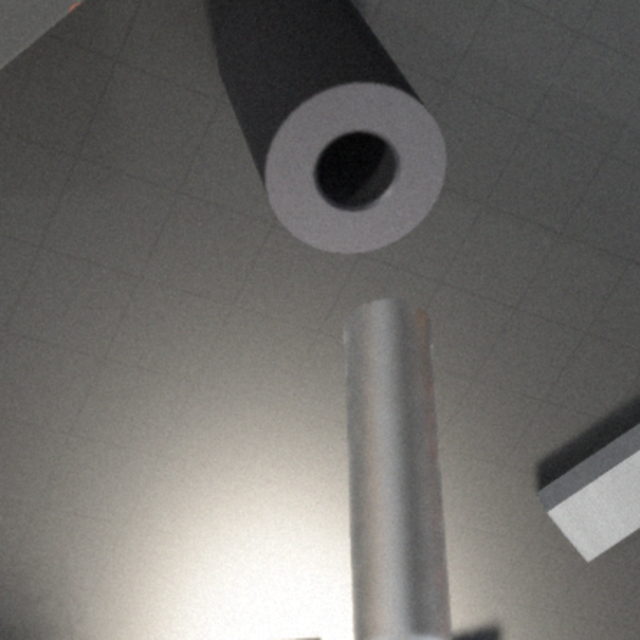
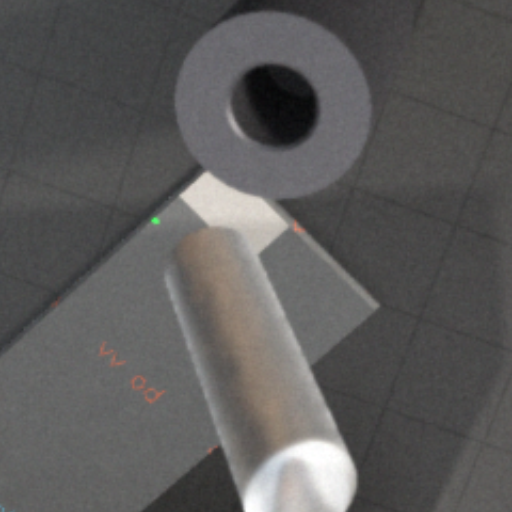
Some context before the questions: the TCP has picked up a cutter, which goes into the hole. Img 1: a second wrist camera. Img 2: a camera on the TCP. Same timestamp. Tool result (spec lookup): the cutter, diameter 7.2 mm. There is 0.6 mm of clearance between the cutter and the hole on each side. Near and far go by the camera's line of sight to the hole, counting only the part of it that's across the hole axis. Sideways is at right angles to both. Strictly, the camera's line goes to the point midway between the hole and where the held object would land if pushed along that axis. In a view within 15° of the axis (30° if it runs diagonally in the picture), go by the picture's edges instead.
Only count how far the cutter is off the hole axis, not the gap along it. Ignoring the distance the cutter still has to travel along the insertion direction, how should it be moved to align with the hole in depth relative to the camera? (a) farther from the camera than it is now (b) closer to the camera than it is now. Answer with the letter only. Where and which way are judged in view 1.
a

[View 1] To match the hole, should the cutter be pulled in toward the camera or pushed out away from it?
Pushed out

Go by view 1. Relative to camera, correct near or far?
Far

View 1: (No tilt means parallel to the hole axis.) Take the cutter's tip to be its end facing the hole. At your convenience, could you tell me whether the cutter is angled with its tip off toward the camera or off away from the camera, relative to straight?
Toward

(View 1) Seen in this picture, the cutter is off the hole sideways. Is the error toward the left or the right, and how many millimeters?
Toward the left, 3.7 mm

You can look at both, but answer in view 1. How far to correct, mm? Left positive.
-3.7 mm

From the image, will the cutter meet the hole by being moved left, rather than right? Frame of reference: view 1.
No

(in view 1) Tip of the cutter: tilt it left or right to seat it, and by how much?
Left by 19°
